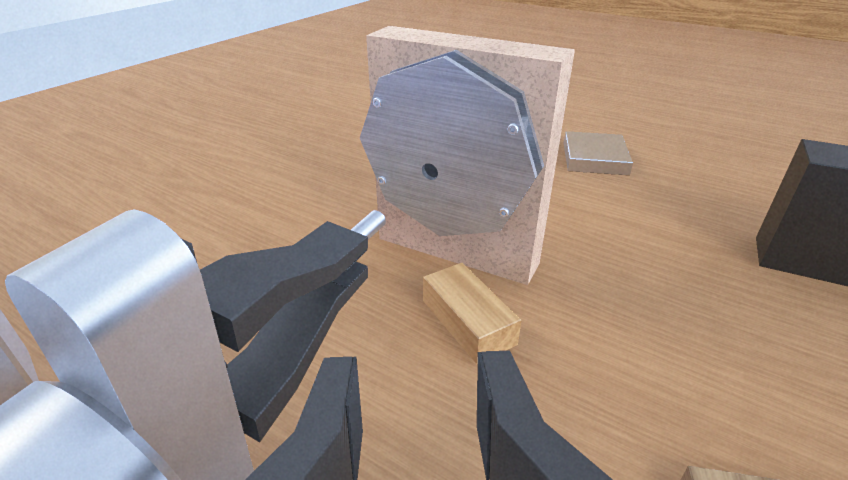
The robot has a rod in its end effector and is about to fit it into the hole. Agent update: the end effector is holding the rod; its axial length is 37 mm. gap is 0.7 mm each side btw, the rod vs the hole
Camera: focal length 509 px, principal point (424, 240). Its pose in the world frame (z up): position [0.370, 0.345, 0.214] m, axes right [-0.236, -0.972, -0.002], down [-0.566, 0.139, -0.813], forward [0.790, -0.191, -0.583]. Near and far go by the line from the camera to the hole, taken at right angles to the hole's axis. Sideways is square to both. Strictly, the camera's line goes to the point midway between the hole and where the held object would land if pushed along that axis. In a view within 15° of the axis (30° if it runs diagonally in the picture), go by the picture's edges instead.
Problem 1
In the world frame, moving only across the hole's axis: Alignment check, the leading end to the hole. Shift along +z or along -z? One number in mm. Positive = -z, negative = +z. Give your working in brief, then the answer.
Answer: Move toward the bottom of the picture ≈ 0.4 mm, along [-0.50, -0.57, -0.65]
Move to the far side ≈ 1.1 mm, along [0.43, 0.49, -0.76]
z: 0.4 × -0.65 + 1.1 × -0.76 = -1.1 mm
So: +1.1
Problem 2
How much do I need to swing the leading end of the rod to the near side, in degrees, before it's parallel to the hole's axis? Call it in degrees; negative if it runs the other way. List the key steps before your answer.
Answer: If it were straight, the rod would be seen about 46° from end-on
It's seen about 48° from end-on
Its tail end leans 48 - 46 = 2° to the far side, so its leading end points to the near side
So: -2
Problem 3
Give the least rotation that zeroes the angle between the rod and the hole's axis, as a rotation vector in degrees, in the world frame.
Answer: [1, 1, 2]
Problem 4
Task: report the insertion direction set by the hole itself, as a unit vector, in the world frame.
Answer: [0.75, -0.66, 0.00]
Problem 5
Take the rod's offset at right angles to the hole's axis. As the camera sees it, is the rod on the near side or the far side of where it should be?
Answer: the near side
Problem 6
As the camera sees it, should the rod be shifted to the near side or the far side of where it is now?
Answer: the far side
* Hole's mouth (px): (429, 171)
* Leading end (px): (379, 217)
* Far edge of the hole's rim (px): (424, 176)
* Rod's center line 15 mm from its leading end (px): (361, 233)
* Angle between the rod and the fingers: 2°
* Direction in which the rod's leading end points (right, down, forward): [0.49, -0.52, 0.70]
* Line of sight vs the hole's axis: 38°
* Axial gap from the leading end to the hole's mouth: 56.6 mm
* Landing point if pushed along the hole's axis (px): (430, 170)
